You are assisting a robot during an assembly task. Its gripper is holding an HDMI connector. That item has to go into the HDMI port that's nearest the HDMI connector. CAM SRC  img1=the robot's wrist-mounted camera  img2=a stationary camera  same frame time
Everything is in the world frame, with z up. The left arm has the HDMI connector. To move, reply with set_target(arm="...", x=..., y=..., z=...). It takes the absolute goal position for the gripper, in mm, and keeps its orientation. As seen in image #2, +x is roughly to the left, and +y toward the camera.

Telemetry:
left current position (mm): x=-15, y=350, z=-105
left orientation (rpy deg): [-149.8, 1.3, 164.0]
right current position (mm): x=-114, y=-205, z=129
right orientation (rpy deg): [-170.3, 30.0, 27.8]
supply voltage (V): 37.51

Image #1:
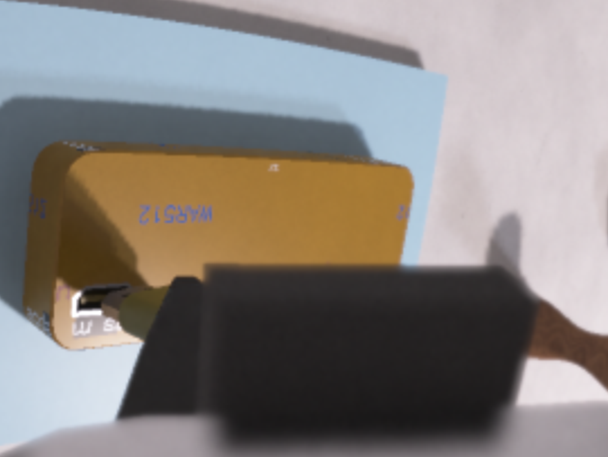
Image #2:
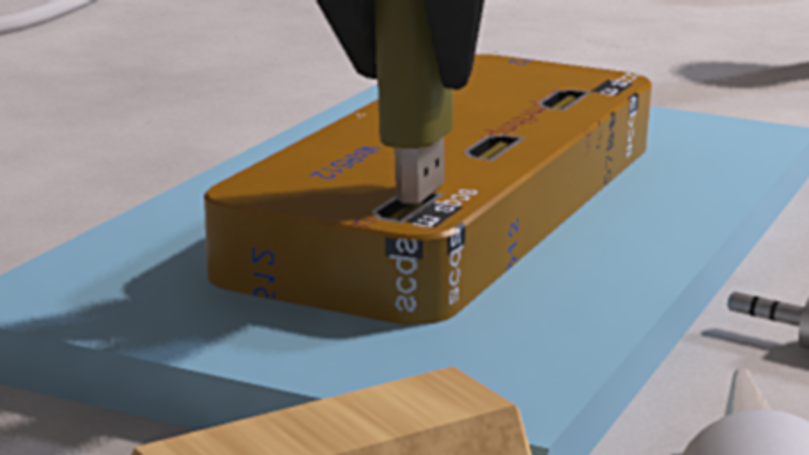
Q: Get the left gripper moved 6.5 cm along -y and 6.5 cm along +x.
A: set_target(arm="left", x=50, y=285, z=-105)
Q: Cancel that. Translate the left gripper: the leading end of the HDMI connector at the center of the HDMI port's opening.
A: set_target(arm="left", x=-13, y=355, z=-106)
